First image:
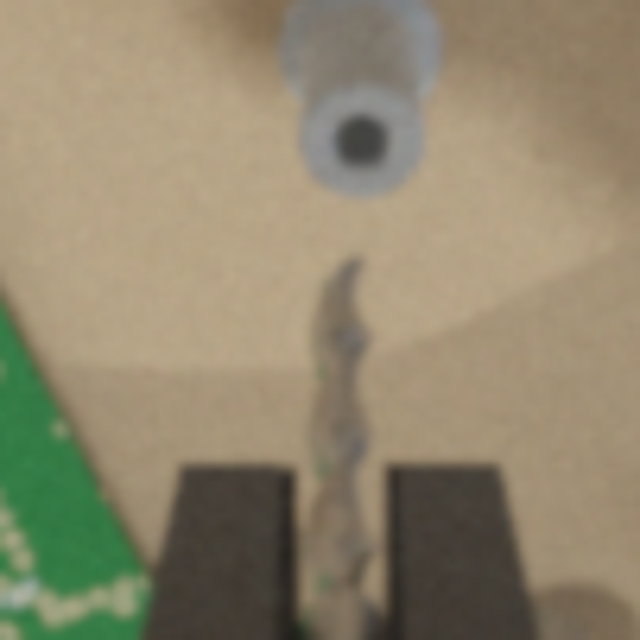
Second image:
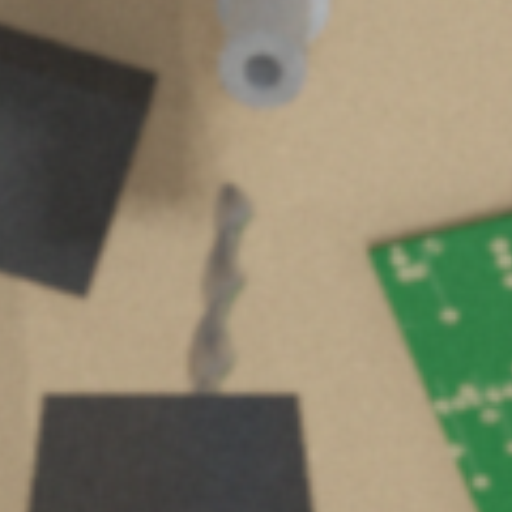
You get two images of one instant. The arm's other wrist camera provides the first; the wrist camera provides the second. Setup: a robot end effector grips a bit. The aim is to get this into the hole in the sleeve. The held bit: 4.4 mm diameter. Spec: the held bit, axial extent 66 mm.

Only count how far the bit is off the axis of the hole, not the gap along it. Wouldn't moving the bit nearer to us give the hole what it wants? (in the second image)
Yes
